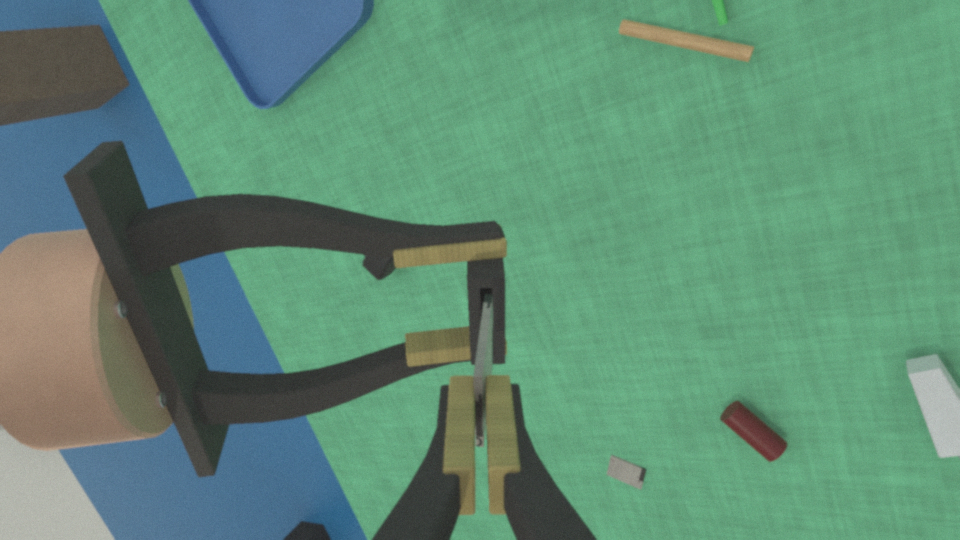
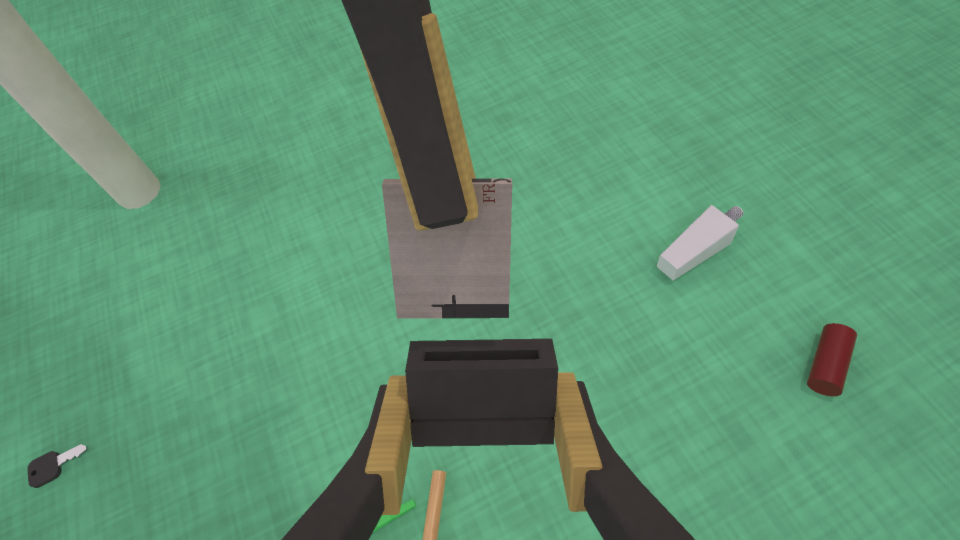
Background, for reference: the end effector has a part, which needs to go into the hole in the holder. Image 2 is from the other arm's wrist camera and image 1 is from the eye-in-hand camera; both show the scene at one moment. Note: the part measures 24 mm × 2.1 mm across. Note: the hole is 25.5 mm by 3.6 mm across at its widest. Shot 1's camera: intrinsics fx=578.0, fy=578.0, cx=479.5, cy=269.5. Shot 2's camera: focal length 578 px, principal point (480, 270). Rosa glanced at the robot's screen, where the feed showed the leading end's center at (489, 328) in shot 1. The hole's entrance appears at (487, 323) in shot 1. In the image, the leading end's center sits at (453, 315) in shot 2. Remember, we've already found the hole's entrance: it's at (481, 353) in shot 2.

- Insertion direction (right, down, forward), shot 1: [-0.02, -0.54, 0.84]
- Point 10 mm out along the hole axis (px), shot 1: (488, 345)
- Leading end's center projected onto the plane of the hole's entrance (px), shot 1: (488, 307)
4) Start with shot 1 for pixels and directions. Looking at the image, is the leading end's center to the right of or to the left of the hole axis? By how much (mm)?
0.5 mm right
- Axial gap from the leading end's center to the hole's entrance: 9.9 mm
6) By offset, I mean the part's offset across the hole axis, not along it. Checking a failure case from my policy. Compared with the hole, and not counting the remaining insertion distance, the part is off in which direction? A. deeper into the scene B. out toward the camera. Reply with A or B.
B
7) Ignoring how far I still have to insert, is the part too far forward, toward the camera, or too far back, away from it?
It's too far forward.
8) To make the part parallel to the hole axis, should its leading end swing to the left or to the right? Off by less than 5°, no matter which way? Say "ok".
Left
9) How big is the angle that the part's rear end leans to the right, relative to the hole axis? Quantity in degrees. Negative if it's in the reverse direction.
-6
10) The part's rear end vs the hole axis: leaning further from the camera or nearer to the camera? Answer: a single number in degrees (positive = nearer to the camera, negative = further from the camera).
0
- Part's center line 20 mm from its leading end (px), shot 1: (483, 377)
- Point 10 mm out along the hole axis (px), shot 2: (480, 316)
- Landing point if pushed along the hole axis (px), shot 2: (454, 353)
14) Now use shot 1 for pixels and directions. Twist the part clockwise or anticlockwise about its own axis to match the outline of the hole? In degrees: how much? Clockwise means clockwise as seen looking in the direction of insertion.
1° anticlockwise
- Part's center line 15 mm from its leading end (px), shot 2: (450, 257)
